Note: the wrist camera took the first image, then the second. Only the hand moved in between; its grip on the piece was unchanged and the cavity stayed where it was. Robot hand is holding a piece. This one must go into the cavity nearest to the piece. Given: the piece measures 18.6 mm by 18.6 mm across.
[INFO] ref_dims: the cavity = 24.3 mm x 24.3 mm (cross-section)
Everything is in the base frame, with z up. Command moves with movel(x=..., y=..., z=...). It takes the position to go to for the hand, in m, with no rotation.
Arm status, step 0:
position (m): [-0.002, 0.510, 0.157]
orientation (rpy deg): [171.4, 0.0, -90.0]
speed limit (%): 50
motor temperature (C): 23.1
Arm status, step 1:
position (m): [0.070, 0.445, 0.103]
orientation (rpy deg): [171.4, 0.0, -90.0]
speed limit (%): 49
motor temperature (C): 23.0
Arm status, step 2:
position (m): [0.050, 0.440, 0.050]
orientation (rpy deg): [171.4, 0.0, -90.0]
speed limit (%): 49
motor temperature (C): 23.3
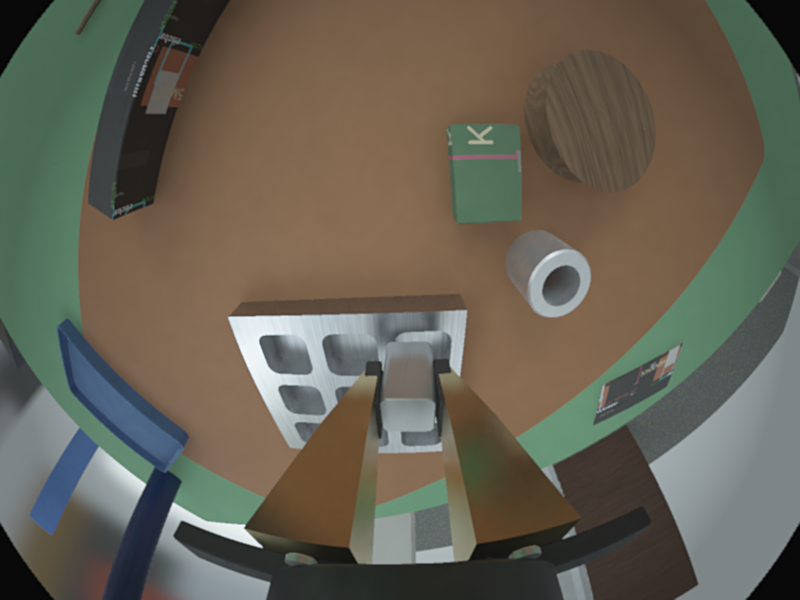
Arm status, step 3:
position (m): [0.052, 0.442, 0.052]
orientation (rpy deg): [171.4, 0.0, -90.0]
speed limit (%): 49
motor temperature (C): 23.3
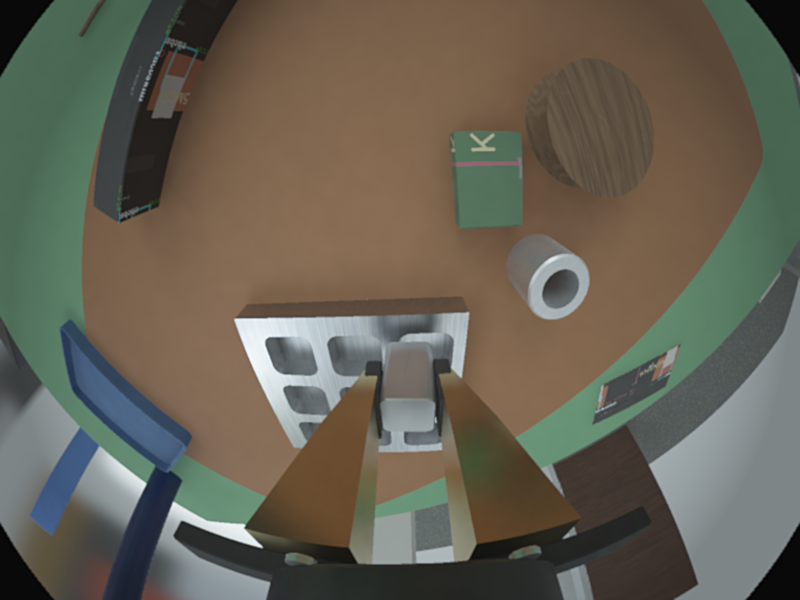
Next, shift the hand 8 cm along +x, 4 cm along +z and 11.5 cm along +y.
movel(x=0.132, y=0.557, z=0.092)

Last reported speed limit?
49%

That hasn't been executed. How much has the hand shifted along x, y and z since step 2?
[0.002, 0.002, 0.002]
